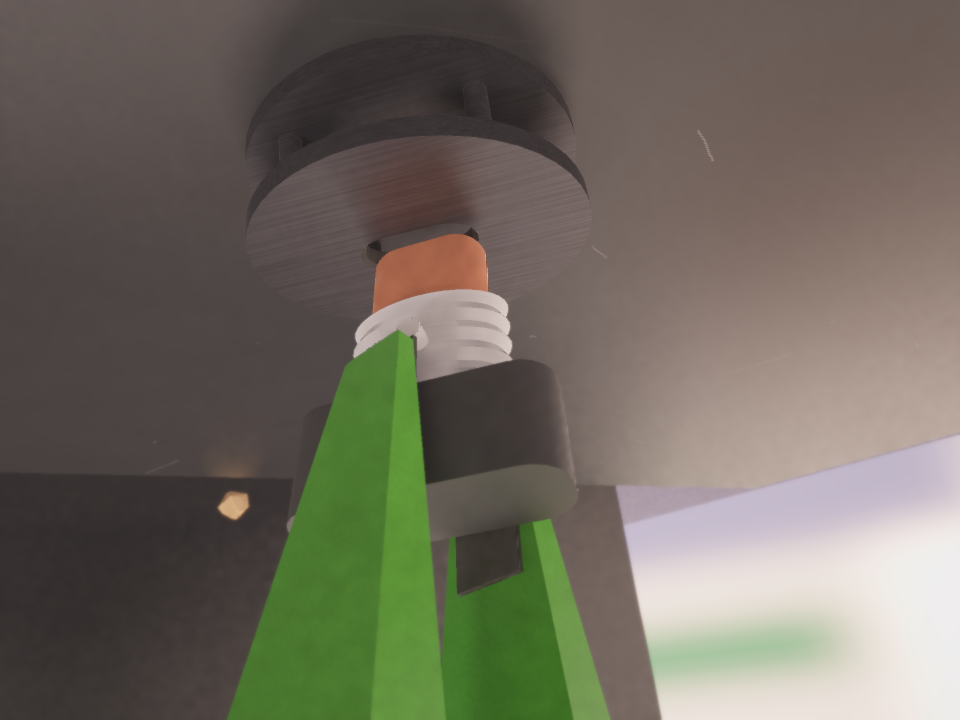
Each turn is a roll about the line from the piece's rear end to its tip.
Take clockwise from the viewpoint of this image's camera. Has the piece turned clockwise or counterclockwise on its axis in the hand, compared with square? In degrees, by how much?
Clockwise, 23°
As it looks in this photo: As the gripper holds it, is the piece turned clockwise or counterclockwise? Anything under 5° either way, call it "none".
Clockwise
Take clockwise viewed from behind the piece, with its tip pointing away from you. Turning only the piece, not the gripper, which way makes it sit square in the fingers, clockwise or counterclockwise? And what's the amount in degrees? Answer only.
Counterclockwise, 23°
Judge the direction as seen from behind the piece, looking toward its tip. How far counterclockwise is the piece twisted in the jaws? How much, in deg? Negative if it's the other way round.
-23
